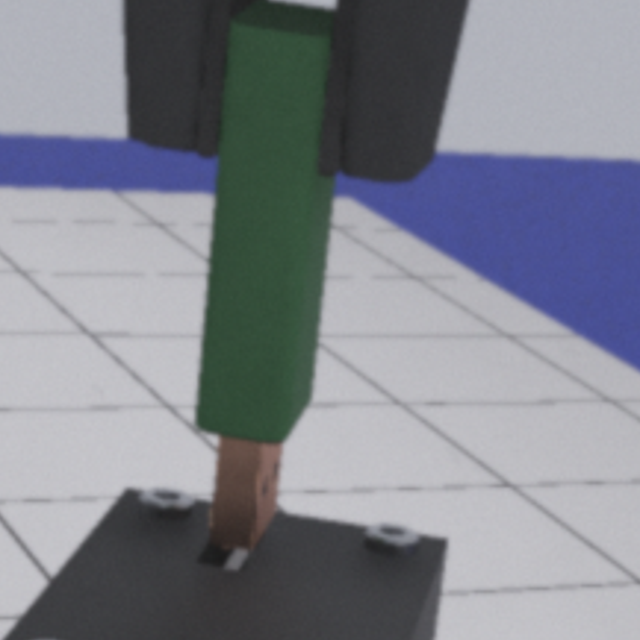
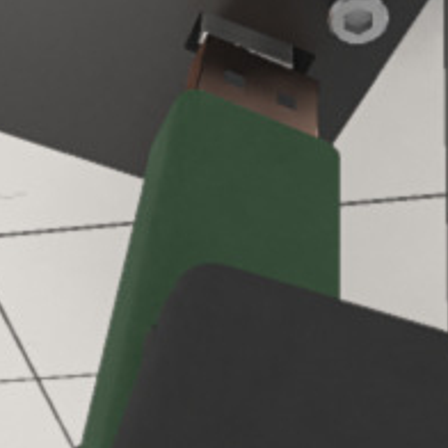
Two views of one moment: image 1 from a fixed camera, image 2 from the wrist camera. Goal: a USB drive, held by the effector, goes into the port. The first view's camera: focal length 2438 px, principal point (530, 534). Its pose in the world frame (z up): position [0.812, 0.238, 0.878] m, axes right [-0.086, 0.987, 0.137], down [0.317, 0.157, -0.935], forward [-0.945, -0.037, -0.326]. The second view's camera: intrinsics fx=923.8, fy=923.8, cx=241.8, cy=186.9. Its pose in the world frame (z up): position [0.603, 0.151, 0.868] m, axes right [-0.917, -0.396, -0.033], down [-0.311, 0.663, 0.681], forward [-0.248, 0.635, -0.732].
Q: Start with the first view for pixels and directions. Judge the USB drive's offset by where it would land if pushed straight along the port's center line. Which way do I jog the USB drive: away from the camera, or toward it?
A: toward

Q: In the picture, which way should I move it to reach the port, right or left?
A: left

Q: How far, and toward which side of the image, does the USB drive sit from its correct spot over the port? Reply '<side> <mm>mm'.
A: right 1.0mm

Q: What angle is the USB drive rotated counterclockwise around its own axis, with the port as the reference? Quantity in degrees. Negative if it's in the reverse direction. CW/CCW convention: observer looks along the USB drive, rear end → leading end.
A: -1

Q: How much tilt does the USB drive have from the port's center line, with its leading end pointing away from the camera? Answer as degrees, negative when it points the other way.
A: 3

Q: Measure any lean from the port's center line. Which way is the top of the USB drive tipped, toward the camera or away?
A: toward
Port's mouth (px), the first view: (231, 546)
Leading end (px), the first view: (243, 527)
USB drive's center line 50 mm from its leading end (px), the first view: (291, 35)
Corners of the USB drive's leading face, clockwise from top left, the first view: (234, 503), (277, 510), (252, 552), (207, 545)
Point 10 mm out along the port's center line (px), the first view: (241, 452)
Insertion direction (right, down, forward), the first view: [-0.14, 0.94, 0.33]
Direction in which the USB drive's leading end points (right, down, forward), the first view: [-0.13, 0.92, 0.37]
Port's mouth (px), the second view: (250, 51)
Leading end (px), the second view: (254, 72)
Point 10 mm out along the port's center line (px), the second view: (247, 115)
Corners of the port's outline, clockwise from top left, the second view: (200, 10), (317, 55), (295, 90), (182, 48)
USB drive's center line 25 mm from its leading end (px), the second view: (232, 257)
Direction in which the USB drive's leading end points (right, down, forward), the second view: [0.08, -0.67, 0.74]
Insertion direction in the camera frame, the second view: [0.03, -0.68, 0.73]
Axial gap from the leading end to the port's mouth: 1.9 mm
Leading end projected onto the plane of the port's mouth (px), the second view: (255, 61)
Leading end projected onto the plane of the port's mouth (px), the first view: (241, 544)

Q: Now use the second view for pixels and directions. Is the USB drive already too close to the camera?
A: No

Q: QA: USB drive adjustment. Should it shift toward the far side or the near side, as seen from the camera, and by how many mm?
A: Near side, 1.1 mm
